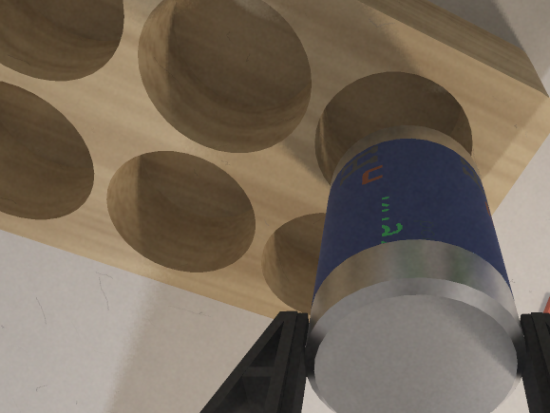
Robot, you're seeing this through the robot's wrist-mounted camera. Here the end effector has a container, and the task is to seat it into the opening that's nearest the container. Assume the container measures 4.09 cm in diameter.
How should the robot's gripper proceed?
Swing the container's tail end 2 degrees away from the viewer, pivoting on its leading end. Move the container 3 mm to the left and 8 mm toward the viewer. Then slide it straight in.

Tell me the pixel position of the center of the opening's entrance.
(393, 149)

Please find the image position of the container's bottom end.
(405, 193)

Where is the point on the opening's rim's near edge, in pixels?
(391, 71)

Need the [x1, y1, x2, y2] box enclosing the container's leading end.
[338, 129, 473, 248]

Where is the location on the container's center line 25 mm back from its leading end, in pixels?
(408, 244)

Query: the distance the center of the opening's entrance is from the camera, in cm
16.9 cm

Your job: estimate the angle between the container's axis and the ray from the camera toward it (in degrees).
29

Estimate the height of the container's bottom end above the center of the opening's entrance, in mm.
11

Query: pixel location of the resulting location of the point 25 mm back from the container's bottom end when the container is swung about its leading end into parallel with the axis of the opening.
(407, 248)

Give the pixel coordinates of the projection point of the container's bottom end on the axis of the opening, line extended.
(393, 168)

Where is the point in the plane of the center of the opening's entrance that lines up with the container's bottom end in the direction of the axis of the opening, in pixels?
(405, 173)
